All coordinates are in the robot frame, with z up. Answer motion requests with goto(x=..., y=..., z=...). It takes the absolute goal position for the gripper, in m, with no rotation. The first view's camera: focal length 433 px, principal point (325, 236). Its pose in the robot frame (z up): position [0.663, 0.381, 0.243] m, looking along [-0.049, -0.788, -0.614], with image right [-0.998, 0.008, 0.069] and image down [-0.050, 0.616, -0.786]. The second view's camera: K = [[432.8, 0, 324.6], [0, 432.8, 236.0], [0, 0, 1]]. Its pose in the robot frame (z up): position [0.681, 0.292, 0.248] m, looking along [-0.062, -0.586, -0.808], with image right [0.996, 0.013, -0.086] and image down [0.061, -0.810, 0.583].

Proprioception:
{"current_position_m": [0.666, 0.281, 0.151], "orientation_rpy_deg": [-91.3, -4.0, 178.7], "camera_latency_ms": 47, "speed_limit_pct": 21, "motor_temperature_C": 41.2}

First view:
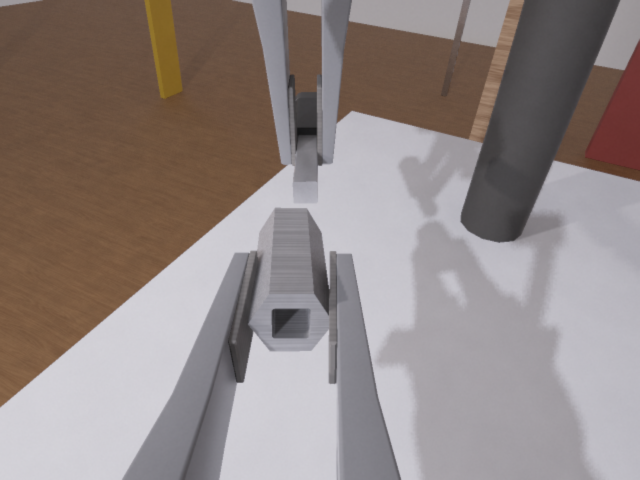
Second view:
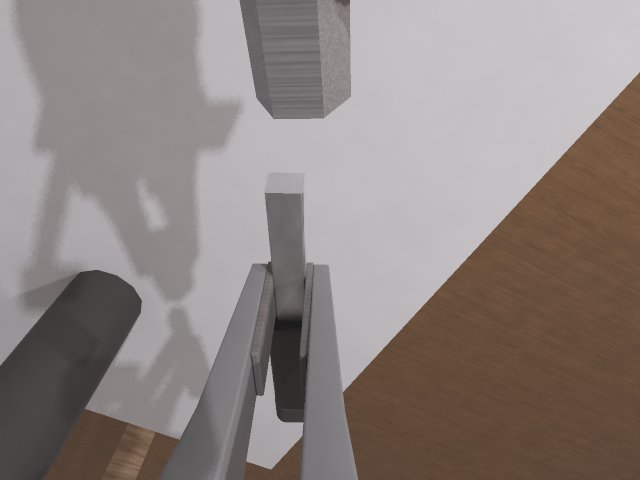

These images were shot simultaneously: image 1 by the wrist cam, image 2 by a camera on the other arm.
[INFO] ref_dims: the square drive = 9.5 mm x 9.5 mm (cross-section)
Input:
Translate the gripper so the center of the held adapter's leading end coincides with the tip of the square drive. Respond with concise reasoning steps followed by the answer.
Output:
Now at [0.666, 0.281, 0.151]
Move by [-0.004, -0.020, 0.004]
x: 0.666 - 0.004 = 0.662
y: 0.281 - 0.020 = 0.261
z: 0.151 + 0.004 = 0.155
Final answer: goto(x=0.662, y=0.261, z=0.155)
